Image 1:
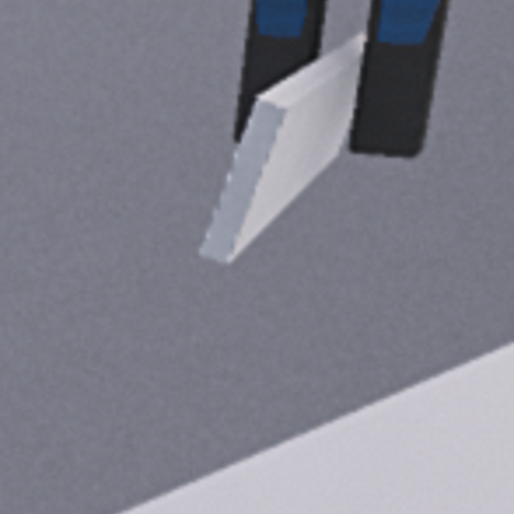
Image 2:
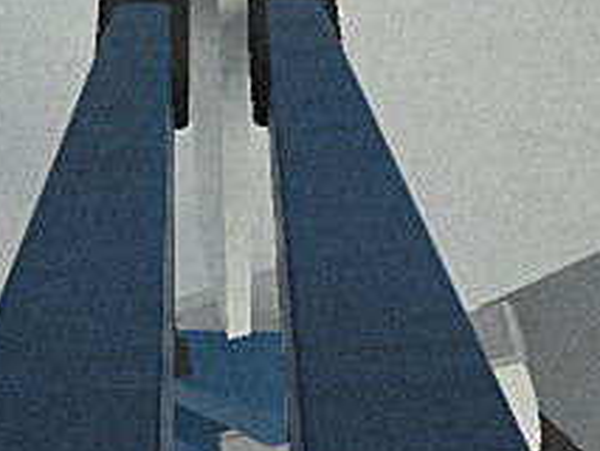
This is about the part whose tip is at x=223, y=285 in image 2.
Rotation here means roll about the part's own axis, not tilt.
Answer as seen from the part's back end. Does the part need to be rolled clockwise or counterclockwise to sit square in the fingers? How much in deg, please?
clockwise, 13.1°
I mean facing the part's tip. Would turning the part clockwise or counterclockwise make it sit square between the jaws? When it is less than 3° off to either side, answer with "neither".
counterclockwise
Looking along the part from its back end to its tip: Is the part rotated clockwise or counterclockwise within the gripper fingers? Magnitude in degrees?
counterclockwise, 13.1°
